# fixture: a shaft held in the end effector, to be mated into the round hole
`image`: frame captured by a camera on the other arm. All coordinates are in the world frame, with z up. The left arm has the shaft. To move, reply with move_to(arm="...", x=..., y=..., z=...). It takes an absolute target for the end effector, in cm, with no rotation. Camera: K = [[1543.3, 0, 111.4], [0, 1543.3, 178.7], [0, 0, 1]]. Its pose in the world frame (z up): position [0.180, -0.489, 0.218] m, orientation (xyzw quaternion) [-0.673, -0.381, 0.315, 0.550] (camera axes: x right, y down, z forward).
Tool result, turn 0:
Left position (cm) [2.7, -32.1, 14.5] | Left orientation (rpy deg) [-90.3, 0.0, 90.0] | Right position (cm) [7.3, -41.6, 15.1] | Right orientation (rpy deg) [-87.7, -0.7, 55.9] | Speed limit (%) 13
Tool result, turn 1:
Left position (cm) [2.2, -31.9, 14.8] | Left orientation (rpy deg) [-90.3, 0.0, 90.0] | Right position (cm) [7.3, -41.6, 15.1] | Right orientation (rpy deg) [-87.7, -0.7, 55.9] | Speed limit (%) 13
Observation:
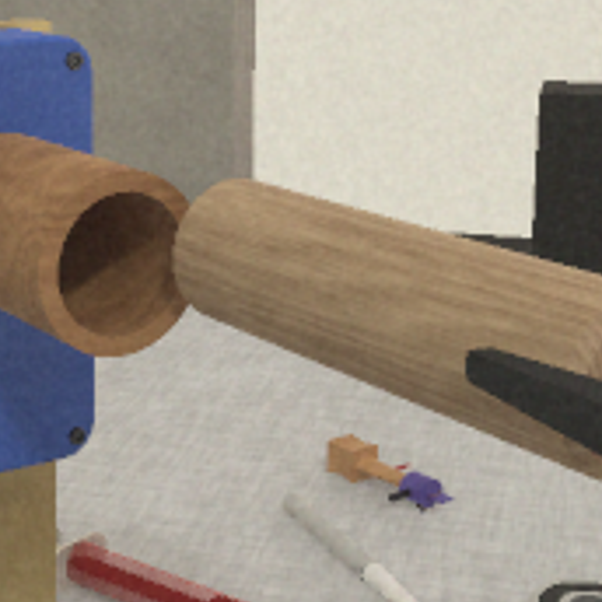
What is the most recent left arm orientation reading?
[-90.3, 0.0, 90.0]
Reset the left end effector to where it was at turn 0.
move_to(arm="left", x=2.7, y=-32.1, z=14.5)
